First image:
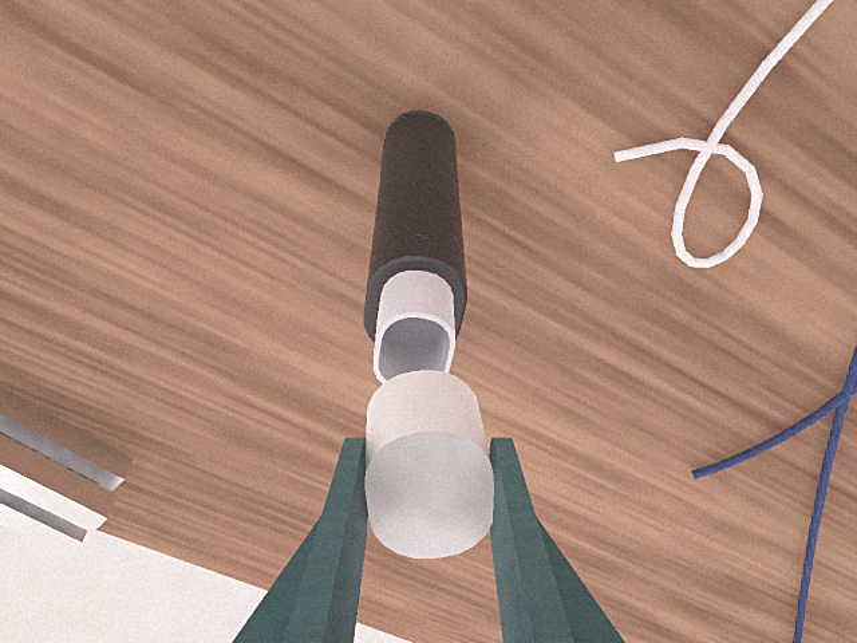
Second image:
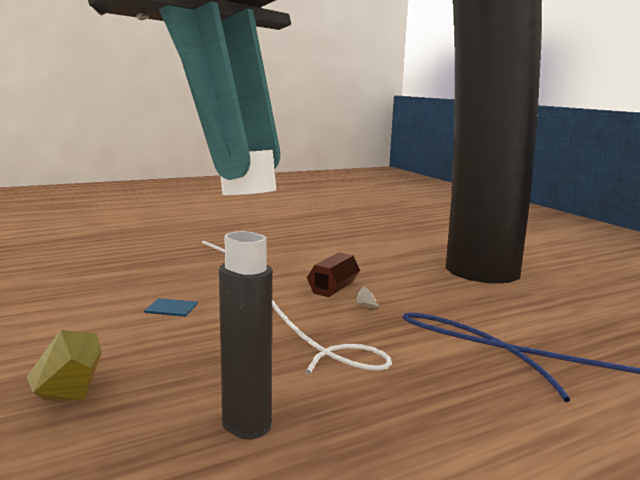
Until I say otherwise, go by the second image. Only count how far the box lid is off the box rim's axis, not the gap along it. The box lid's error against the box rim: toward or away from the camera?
Away
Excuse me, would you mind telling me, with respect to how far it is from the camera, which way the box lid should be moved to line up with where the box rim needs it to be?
Nearer the camera
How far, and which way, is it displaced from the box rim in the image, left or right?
1.9 mm right
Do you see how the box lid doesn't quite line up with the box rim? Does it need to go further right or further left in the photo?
It needs to go further left.
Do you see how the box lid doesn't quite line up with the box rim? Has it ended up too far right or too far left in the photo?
It's ended up too far right.
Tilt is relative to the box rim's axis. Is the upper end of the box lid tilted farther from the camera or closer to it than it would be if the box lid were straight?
farther
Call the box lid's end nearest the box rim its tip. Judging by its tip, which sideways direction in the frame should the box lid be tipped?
Left
